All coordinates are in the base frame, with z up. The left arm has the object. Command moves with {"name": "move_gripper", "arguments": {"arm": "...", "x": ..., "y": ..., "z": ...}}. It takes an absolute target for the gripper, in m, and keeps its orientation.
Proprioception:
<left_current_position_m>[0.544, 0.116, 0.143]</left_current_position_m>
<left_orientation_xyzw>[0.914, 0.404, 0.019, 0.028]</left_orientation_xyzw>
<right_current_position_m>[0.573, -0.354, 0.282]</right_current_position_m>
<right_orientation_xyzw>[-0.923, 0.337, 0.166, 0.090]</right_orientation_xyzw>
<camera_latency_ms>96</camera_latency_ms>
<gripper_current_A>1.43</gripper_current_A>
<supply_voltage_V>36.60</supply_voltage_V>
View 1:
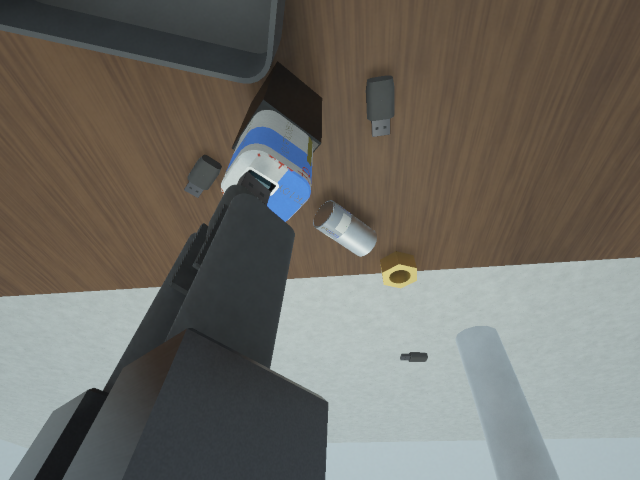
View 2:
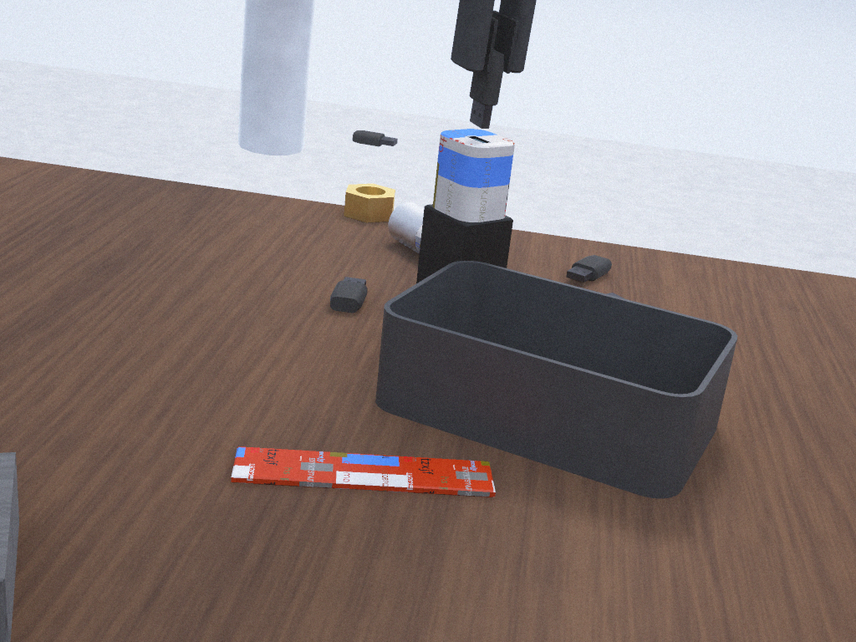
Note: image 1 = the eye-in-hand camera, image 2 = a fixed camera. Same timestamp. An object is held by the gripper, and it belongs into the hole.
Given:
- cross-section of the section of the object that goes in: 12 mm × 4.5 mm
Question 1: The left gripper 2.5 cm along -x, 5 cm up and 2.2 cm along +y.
{"name": "move_gripper", "arguments": {"arm": "left", "x": 0.519, "y": 0.138, "z": 0.193}}
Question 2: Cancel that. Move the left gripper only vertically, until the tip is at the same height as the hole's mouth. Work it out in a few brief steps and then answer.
Now at [0.544, 0.116, 0.143]
Move by [0.000, 0.000, -0.008]
x: 0.544 + 0.000 = 0.544
y: 0.116 + 0.000 = 0.116
z: 0.143 - 0.008 = 0.135
Answer: {"name": "move_gripper", "arguments": {"arm": "left", "x": 0.544, "y": 0.116, "z": 0.135}}
